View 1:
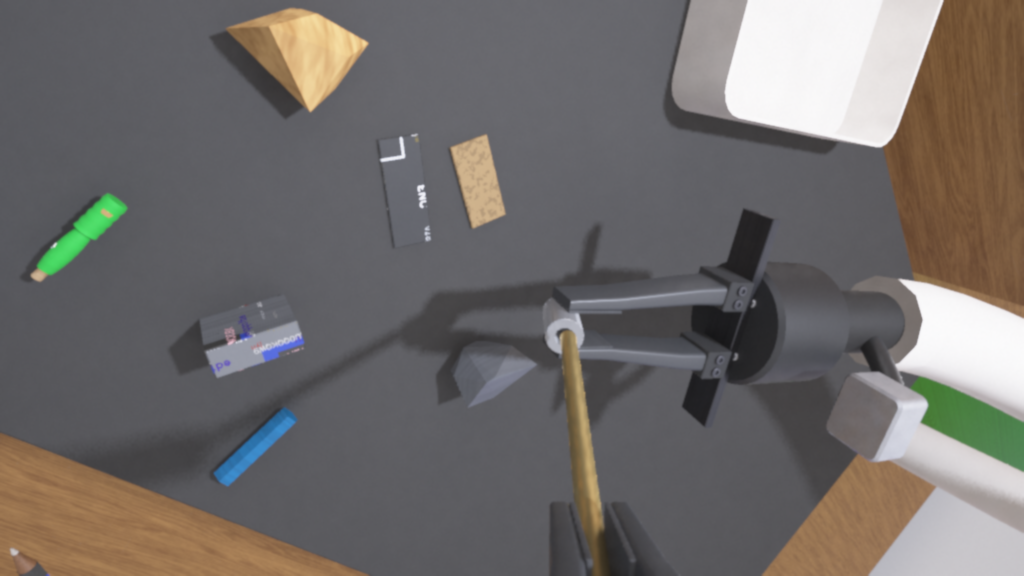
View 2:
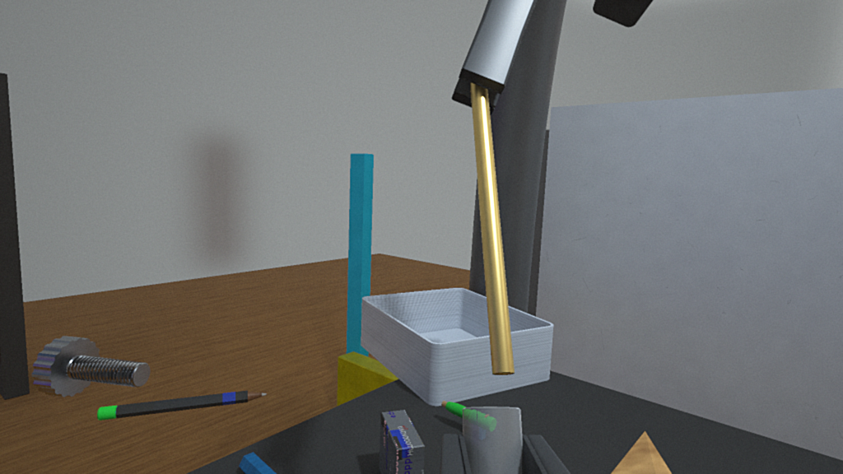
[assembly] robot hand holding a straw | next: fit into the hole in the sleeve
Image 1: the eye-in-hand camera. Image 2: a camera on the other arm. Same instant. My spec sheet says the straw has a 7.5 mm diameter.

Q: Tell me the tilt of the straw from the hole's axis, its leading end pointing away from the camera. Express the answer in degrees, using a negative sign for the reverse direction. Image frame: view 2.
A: -1

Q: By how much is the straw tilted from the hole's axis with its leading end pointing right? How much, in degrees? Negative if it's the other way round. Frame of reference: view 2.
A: 2

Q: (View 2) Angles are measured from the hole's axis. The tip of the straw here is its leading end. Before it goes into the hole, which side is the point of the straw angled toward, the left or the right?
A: It's angled toward the right.

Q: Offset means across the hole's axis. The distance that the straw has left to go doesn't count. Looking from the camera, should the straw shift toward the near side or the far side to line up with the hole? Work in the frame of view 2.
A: Near side

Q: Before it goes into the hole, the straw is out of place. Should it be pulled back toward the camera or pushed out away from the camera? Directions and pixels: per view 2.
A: Pulled back
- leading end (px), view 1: [568, 337]
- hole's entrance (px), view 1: [564, 336]
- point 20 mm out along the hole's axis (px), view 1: [567, 355]
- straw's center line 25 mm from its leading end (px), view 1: [571, 363]
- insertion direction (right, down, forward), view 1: [0.00, -0.34, 0.94]
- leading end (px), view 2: [503, 373]
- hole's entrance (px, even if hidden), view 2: [491, 408]
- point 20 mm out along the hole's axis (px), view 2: [488, 346]
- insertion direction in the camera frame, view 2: [-0.01, 0.92, -0.39]
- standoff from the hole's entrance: 11.0 mm
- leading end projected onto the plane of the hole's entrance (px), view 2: [505, 408]
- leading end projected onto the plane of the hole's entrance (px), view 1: [566, 328]

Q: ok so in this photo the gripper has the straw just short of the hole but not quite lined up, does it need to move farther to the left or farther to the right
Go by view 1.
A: farther to the left

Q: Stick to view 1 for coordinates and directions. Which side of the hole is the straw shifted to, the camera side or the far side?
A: The camera side, 4.3 mm.

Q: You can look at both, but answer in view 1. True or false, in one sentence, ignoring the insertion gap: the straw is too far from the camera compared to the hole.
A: False, it is not too far from the camera.
